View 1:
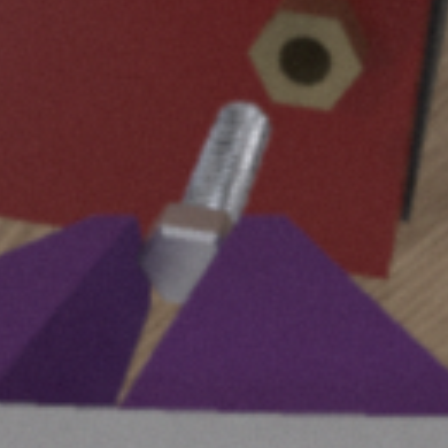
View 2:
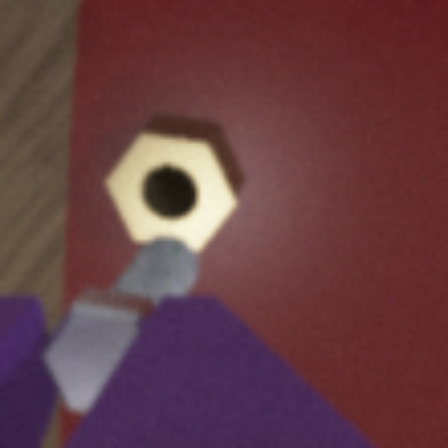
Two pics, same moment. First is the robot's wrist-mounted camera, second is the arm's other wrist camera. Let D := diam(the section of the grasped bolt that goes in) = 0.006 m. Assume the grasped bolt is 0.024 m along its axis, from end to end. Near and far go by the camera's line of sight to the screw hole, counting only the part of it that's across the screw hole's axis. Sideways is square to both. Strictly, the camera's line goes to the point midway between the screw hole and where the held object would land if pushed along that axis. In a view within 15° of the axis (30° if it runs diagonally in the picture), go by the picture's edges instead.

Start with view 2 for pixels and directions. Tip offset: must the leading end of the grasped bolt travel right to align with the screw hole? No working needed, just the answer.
no
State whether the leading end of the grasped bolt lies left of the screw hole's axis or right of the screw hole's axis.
right
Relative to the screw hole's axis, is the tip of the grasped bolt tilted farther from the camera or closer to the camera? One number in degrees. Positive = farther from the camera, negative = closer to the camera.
6
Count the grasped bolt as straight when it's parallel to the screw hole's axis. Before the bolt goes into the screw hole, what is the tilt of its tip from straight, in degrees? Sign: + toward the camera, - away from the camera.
-6°
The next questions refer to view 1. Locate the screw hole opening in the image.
(304, 61)
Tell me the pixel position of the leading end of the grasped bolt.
(244, 123)
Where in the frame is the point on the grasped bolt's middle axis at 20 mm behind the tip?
(199, 243)
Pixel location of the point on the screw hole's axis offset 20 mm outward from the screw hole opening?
(270, 142)
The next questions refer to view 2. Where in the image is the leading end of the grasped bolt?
(169, 262)
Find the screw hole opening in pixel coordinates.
(170, 192)
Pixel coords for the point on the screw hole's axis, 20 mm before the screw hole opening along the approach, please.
(120, 278)
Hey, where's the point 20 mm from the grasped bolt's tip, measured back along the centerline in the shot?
(115, 344)
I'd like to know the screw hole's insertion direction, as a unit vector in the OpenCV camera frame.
[0.00, -0.45, 0.89]
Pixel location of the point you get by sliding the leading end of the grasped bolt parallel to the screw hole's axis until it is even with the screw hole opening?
(204, 194)
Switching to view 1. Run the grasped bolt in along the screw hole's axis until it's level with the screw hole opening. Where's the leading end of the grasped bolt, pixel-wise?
(274, 59)
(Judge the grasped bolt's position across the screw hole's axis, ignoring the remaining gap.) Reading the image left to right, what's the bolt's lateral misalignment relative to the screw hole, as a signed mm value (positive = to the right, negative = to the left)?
-3.4 mm
